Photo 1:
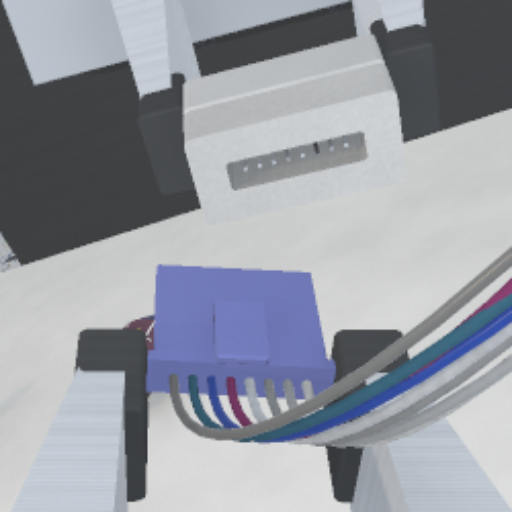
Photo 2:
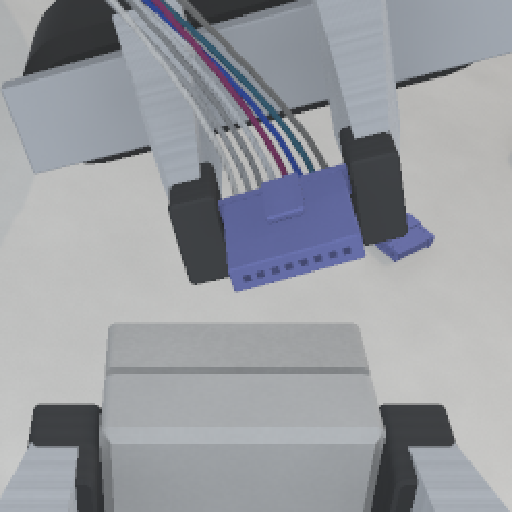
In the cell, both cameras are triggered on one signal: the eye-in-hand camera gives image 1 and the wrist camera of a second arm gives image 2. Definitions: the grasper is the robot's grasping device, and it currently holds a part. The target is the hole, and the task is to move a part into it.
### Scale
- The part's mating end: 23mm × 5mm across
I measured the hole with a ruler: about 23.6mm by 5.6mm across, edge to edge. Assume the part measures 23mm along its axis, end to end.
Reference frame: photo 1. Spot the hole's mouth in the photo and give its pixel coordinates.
x=296, y=161
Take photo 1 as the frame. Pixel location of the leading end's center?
x=232, y=281
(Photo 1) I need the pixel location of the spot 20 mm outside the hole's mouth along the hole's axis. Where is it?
x=308, y=226
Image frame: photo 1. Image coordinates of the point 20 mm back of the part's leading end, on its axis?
x=238, y=364
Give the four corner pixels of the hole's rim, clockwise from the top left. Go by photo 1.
x=225, y=163, x=363, y=130, x=368, y=159, x=232, y=191
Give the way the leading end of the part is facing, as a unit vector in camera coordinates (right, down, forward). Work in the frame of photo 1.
[0.03, -0.63, 0.78]
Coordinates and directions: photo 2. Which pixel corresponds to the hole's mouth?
x=231, y=372
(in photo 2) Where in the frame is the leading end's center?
x=296, y=264
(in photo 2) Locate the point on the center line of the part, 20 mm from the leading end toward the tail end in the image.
x=285, y=203
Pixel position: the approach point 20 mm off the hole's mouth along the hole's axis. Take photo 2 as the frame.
x=225, y=297
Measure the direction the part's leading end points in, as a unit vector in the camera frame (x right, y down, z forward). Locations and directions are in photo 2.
[0.01, 0.70, -0.72]
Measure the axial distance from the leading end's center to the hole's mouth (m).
0.030 m
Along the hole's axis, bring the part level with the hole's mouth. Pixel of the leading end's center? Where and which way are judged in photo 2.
x=316, y=371
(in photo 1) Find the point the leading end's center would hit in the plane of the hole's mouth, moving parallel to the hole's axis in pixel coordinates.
x=224, y=177
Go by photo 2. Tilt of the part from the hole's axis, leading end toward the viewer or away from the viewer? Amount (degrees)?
away, 3 degrees
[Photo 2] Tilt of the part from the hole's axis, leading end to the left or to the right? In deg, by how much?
0 degrees
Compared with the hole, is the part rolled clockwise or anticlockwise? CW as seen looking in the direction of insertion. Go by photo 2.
clockwise
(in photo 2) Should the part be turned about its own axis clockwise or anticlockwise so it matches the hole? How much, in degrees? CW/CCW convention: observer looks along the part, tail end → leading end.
anticlockwise, 18 degrees
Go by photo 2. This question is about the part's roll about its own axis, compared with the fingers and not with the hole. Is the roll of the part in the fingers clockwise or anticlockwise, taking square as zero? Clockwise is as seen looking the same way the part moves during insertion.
clockwise
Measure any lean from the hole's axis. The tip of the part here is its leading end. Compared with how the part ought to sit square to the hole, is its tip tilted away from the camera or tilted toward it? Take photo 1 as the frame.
Away from the camera
